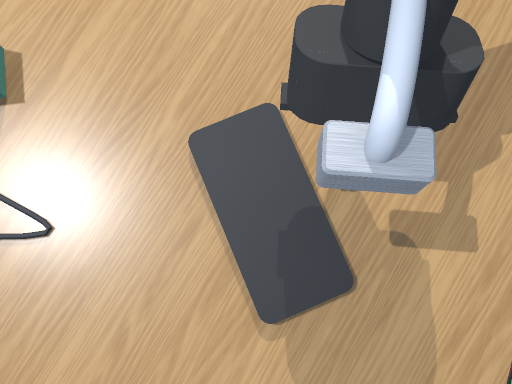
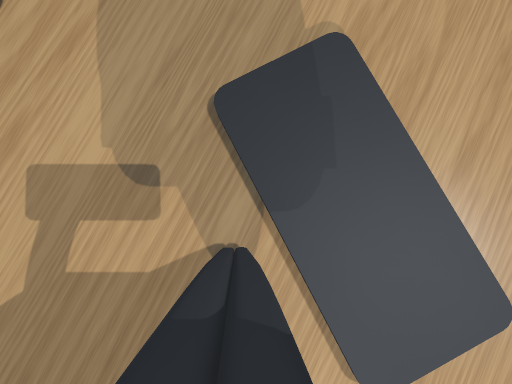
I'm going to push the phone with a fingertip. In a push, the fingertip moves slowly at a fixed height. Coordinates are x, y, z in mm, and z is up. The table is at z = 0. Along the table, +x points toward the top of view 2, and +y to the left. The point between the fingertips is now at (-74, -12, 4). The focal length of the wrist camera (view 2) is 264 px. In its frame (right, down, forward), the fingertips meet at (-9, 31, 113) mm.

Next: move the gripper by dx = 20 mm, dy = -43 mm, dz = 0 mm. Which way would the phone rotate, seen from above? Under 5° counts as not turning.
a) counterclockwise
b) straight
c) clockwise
b

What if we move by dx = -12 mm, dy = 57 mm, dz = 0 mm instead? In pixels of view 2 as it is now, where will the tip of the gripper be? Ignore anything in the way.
(100, 291)

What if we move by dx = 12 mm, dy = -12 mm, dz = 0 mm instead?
(263, 234)

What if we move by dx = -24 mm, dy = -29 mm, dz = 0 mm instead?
(303, 323)
